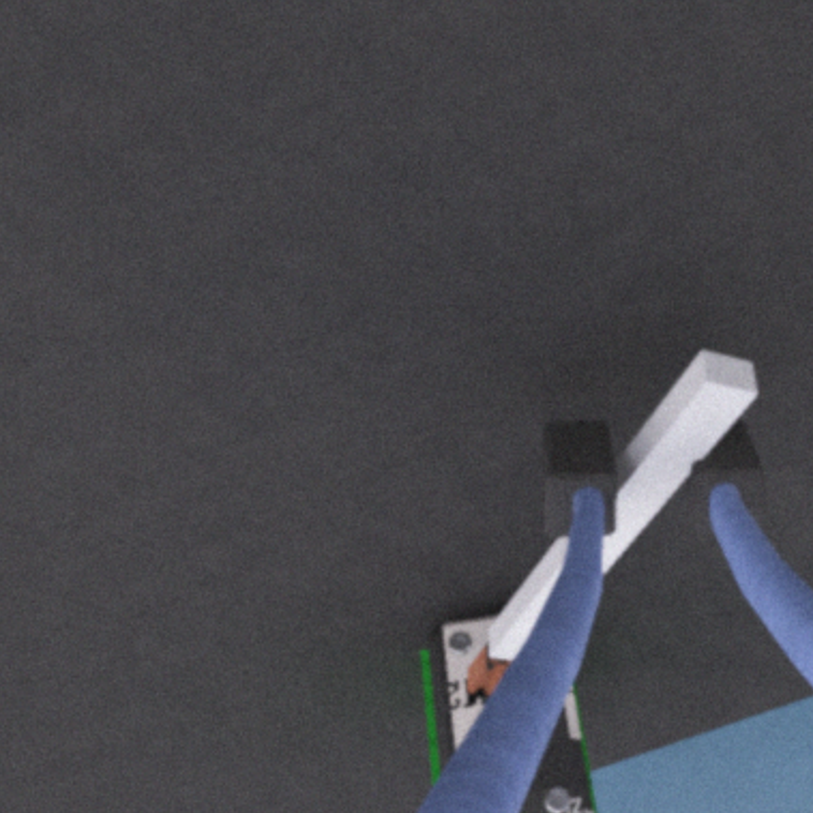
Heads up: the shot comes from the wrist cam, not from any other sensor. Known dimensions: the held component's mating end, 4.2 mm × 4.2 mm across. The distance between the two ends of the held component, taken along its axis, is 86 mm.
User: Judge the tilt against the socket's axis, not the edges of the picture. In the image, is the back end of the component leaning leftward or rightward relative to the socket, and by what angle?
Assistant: Rightward, 21°

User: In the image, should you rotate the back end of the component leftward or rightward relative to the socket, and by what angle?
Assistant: Leftward, 21°

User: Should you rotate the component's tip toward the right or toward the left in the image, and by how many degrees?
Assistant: Toward the right, 21°

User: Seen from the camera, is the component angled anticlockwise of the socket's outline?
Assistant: No

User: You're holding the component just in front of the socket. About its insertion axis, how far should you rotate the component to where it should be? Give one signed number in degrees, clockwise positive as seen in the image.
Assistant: -8°
